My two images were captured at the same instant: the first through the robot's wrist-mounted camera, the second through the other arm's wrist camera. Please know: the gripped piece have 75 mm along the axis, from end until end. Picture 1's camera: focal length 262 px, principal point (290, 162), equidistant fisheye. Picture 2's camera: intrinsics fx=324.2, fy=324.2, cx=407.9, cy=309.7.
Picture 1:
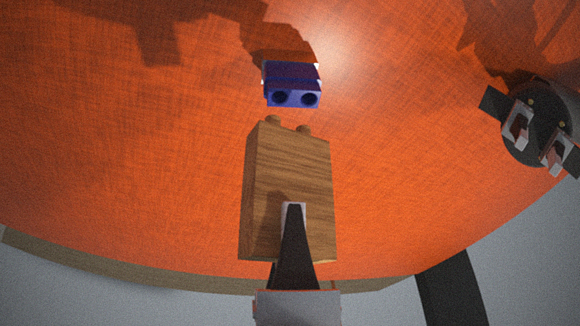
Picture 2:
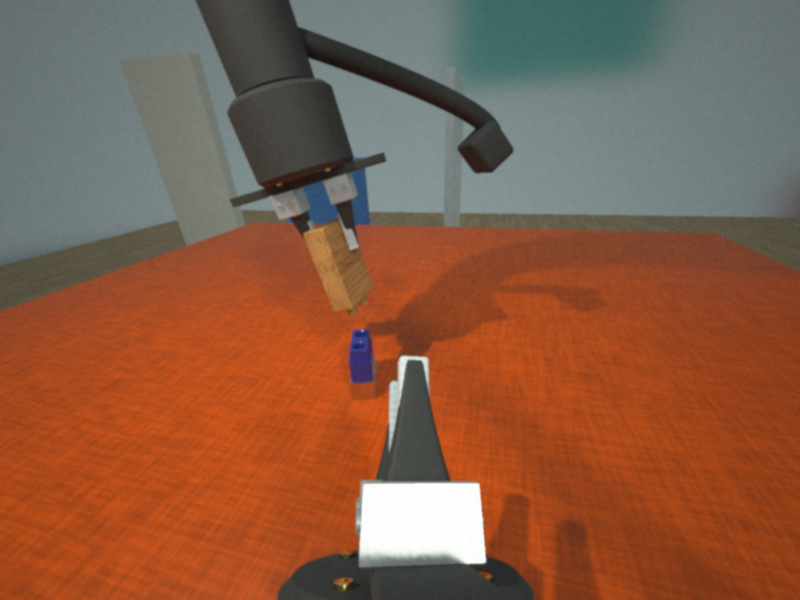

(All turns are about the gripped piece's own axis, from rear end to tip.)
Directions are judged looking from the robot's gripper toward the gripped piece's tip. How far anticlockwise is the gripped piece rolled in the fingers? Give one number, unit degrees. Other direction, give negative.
-21
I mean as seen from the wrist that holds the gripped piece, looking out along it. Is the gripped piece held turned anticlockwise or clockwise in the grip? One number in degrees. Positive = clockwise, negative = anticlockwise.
21
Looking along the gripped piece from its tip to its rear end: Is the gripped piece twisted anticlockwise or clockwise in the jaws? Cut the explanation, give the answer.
anticlockwise
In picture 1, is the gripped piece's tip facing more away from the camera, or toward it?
away
